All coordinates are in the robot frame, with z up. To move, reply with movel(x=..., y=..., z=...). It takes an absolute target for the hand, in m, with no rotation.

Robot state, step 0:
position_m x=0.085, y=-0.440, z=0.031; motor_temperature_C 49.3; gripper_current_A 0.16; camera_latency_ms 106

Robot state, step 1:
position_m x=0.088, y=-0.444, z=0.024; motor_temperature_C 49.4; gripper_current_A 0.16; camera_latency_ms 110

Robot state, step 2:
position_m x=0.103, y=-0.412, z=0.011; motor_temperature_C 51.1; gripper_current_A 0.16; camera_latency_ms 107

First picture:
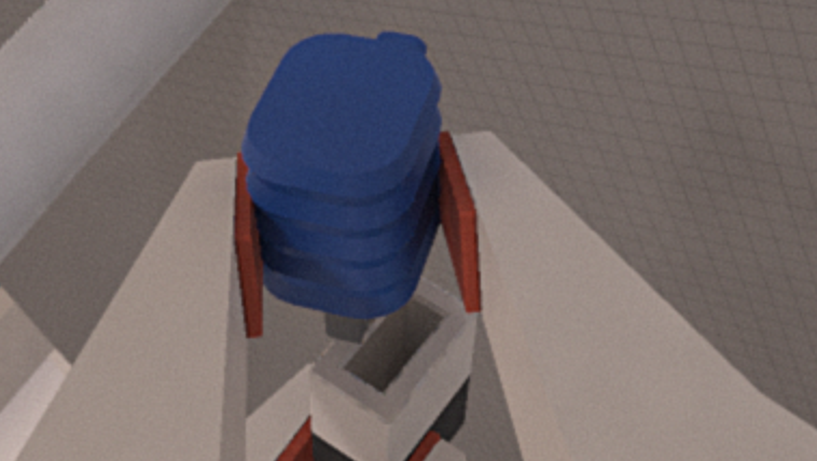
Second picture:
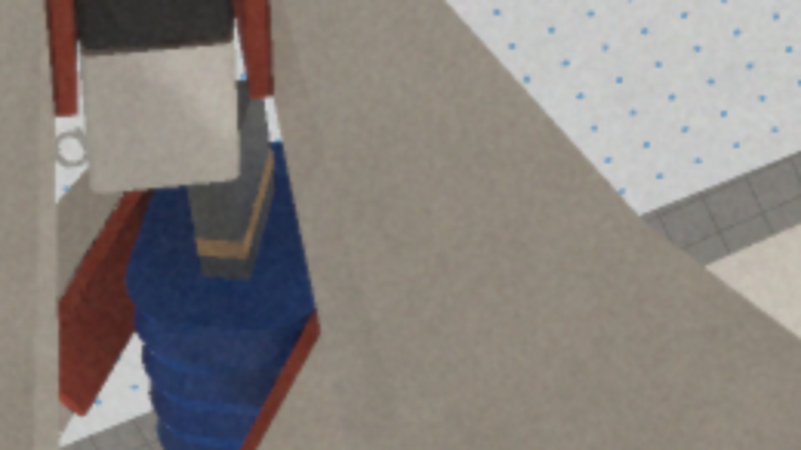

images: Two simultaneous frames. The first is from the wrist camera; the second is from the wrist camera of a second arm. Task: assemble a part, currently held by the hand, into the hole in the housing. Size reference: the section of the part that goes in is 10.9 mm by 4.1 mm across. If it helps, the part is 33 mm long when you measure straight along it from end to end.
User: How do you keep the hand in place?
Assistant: movel(x=0.103, y=-0.412, z=0.011)
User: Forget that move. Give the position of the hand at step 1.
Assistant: x=0.088, y=-0.444, z=0.024
